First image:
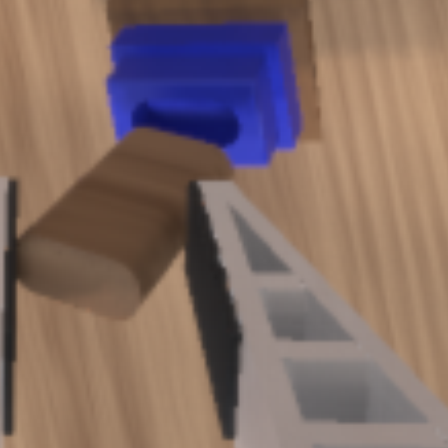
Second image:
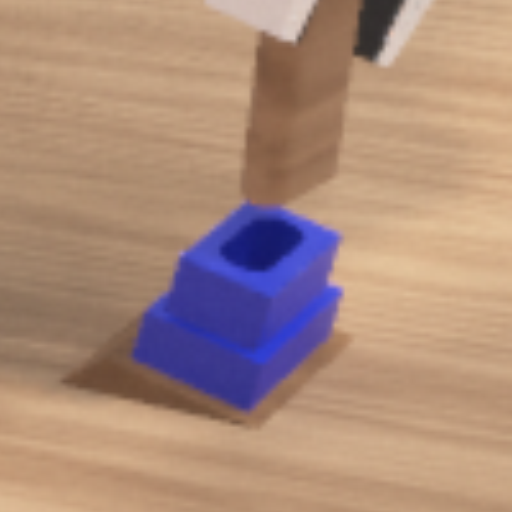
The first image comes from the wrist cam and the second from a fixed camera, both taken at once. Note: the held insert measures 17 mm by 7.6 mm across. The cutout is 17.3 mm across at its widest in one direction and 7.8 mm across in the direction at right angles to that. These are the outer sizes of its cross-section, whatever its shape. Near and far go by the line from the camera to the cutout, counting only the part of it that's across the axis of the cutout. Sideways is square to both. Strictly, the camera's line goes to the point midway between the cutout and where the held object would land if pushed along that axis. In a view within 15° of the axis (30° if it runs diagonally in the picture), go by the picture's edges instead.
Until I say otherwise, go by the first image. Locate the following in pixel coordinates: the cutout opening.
[184, 124]
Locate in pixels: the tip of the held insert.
[178, 158]
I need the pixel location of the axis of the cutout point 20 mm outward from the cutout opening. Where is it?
[146, 193]
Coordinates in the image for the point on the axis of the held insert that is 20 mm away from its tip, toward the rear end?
[126, 217]
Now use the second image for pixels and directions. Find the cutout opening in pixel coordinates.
[262, 243]
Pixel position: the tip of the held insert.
[287, 184]
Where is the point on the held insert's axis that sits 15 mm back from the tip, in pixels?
[300, 87]
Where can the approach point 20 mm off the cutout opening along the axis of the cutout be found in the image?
[299, 119]
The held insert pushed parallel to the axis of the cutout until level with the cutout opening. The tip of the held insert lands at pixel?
[270, 241]
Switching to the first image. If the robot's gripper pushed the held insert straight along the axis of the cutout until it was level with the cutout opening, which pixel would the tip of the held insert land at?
[194, 127]
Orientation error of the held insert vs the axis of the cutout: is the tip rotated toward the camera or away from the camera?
Away
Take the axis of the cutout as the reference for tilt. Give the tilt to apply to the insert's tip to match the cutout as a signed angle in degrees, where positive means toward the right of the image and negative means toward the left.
-7°
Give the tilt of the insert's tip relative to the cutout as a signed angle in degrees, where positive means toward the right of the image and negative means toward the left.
+7°
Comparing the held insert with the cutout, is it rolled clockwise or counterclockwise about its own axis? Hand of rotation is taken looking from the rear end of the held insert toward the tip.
Clockwise
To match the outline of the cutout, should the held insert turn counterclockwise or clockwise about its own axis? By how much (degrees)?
Counterclockwise, 12°
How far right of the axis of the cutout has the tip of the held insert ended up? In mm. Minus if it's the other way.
1.6
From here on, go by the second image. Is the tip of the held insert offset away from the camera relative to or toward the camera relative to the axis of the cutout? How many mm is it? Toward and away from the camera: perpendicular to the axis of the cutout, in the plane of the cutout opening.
Away, 1.3 mm
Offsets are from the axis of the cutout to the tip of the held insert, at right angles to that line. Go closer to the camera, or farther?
Closer.
